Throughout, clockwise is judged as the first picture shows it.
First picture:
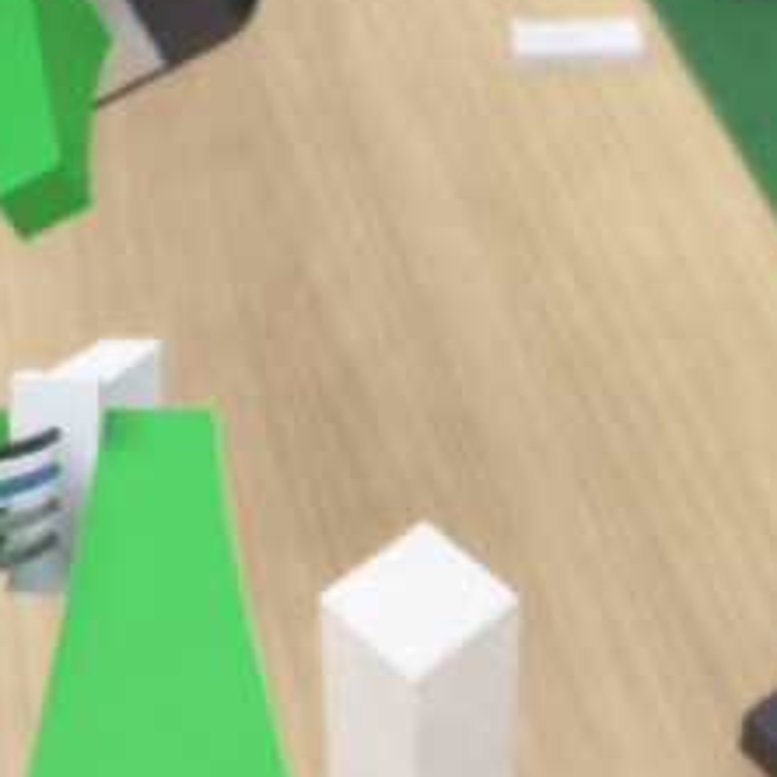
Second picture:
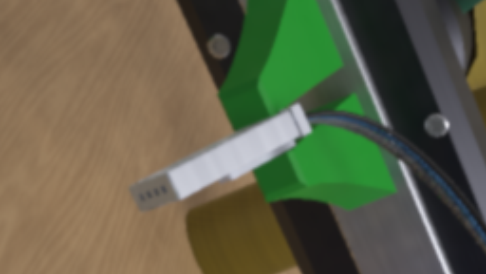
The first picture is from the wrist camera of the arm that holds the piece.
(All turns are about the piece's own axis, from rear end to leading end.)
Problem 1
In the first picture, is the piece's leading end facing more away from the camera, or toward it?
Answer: away
